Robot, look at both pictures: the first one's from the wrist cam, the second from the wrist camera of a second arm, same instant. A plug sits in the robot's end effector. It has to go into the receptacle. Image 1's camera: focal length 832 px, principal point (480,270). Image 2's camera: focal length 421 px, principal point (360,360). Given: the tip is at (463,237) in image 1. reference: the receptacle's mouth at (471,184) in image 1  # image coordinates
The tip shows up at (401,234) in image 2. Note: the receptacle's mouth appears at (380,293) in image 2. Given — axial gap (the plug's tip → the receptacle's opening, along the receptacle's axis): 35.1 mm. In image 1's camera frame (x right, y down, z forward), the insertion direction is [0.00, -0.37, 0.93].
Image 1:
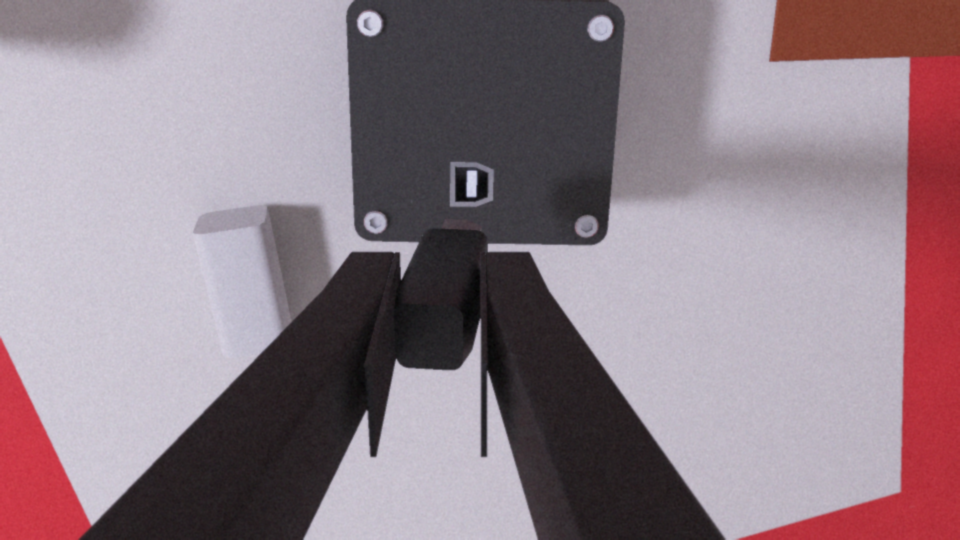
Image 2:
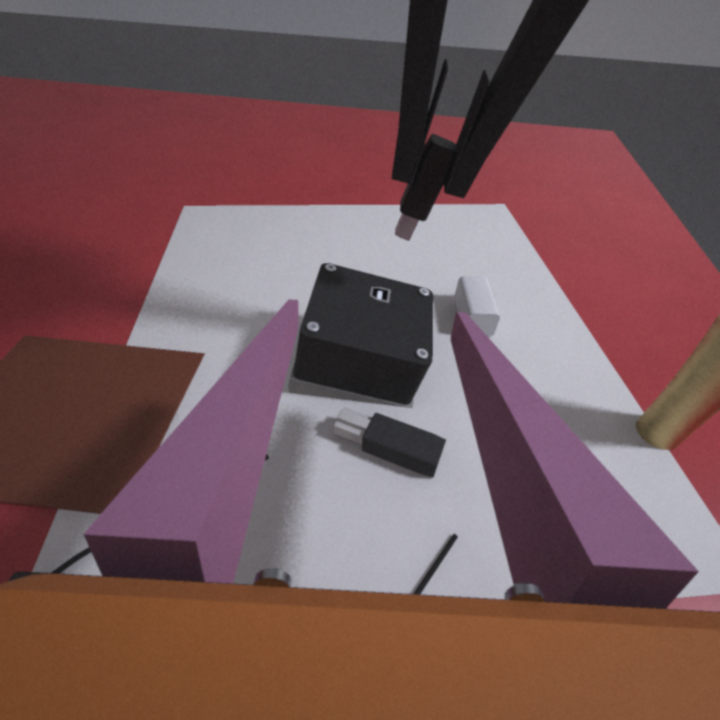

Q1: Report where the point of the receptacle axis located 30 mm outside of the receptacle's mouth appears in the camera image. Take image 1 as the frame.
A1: (470,224)

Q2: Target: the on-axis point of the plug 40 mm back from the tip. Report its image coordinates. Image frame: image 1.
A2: (431,331)

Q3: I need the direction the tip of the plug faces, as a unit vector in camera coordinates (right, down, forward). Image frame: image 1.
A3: [0.11, -0.41, 0.91]

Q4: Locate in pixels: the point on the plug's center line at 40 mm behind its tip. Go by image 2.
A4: (441,147)

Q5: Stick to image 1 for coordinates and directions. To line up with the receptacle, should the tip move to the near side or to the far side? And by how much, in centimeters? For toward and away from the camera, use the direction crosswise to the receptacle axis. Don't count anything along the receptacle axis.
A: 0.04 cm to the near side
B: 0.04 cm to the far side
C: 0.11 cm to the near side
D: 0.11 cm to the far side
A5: C

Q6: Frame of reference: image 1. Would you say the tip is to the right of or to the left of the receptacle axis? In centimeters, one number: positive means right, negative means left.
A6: -0.13

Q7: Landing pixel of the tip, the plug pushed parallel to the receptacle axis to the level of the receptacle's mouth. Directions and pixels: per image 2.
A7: (382,293)

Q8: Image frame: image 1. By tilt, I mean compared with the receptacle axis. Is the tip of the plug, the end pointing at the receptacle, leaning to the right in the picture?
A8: Yes

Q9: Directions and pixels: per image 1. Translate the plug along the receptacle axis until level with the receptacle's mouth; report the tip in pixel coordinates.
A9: (466,188)

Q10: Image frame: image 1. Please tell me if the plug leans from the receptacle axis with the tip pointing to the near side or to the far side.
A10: Near side

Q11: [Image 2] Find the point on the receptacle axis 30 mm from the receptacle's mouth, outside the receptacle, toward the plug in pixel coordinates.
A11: (396,244)
